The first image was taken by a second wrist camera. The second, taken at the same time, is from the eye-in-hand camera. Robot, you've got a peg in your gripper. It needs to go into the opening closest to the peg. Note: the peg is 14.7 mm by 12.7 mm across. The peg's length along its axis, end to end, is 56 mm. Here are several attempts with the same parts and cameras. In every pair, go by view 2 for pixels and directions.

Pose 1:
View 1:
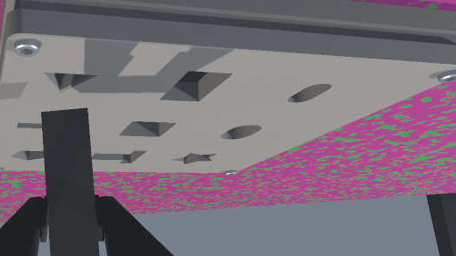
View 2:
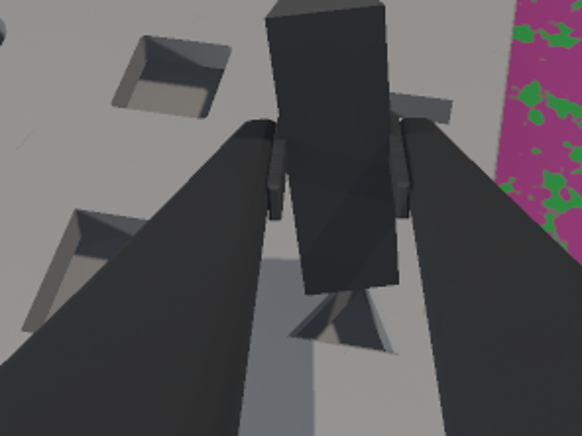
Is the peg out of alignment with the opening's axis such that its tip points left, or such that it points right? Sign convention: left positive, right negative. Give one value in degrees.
-2

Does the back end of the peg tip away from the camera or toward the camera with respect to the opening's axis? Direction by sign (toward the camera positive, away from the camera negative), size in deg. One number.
-6

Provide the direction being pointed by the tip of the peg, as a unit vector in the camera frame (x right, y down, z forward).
[0.07, 0.76, 0.65]

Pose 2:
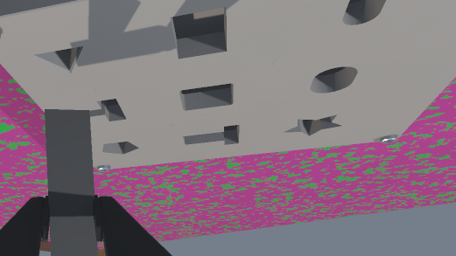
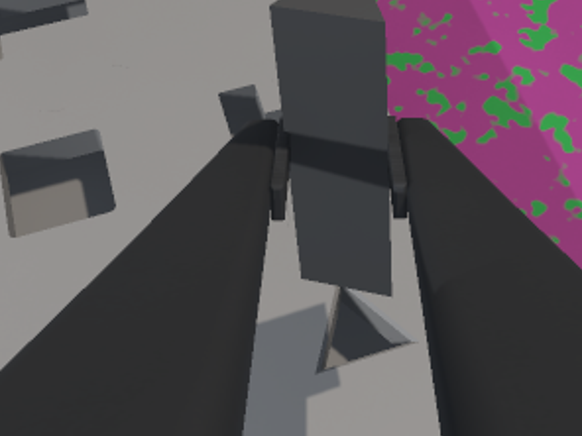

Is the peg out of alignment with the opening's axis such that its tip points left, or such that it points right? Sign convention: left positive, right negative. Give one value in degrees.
-3

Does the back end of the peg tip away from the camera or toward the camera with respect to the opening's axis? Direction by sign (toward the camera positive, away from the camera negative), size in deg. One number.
-9

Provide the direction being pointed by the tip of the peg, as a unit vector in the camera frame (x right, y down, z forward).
[0.04, 0.75, 0.66]

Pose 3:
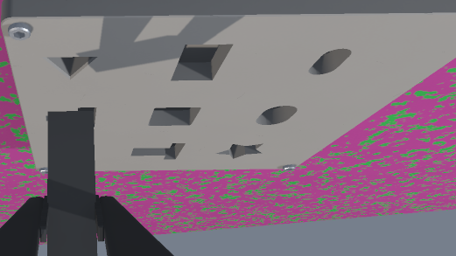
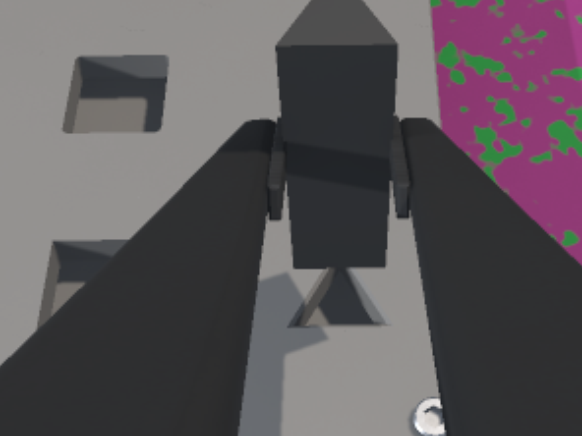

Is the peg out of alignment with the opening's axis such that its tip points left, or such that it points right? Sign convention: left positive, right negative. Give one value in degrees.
0

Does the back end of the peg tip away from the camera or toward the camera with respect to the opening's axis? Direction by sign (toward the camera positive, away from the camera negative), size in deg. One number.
0

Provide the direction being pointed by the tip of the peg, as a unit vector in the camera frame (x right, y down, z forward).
[0.00, 0.64, 0.77]

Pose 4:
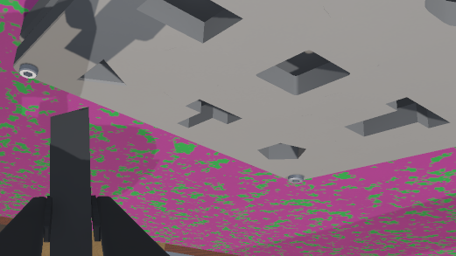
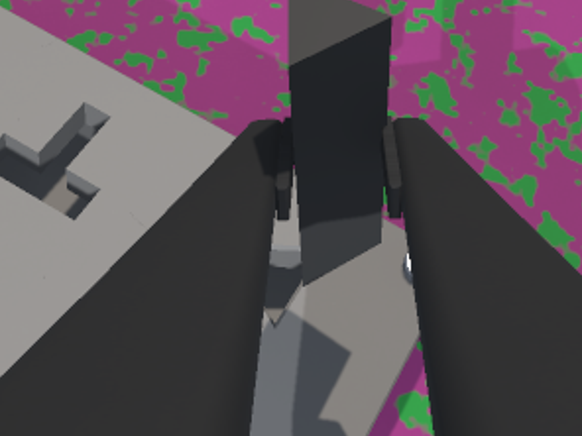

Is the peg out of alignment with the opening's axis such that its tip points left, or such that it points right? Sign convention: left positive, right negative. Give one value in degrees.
-9

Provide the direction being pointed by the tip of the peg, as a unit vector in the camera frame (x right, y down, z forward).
[0.00, 0.64, 0.77]
